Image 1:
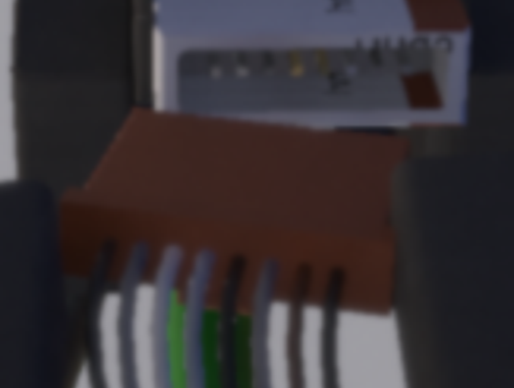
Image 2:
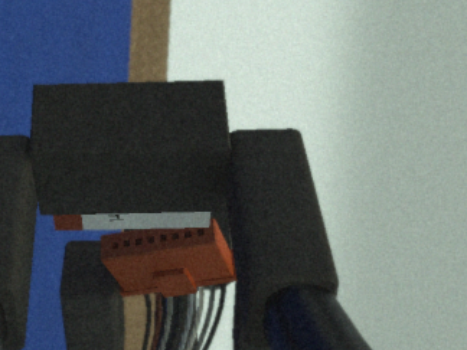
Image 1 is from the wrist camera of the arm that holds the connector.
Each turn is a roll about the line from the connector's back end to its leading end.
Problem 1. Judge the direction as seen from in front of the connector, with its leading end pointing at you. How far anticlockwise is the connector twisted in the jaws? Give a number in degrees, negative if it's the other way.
5

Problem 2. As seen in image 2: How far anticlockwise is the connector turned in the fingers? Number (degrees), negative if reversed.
5
